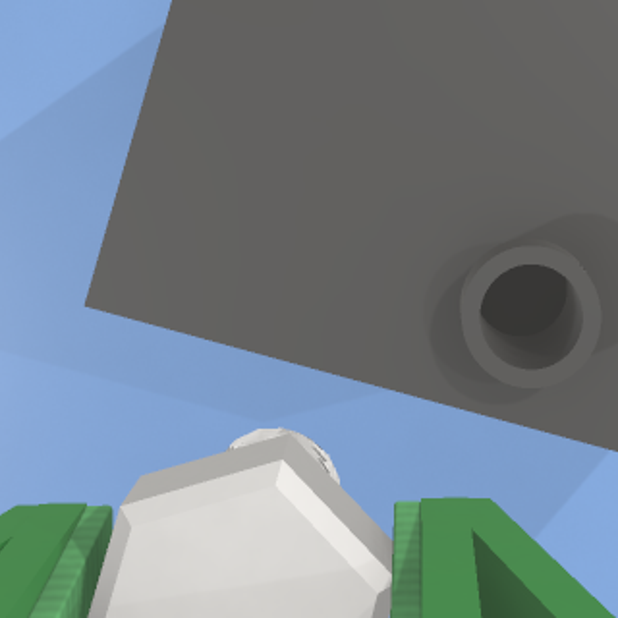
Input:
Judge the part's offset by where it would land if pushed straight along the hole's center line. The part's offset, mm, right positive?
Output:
-26 mm
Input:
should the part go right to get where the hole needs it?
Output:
yes
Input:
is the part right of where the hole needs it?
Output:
no
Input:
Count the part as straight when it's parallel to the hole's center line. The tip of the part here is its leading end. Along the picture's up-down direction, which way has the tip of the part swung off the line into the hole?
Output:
Downward
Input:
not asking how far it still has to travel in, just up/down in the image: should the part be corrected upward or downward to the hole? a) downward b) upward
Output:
b
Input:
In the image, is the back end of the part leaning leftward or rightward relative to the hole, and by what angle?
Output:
Rightward, 2°
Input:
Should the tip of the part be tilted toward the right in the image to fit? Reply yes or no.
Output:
yes
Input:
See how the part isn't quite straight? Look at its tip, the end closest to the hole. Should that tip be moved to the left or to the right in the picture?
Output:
Right
